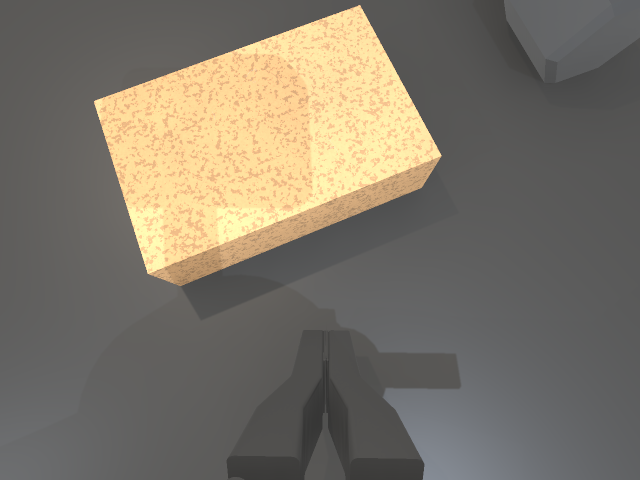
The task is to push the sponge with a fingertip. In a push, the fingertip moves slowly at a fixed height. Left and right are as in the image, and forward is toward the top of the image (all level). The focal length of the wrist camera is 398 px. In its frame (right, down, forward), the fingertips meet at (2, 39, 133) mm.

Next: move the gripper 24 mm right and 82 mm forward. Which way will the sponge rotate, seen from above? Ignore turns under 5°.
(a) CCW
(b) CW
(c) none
a
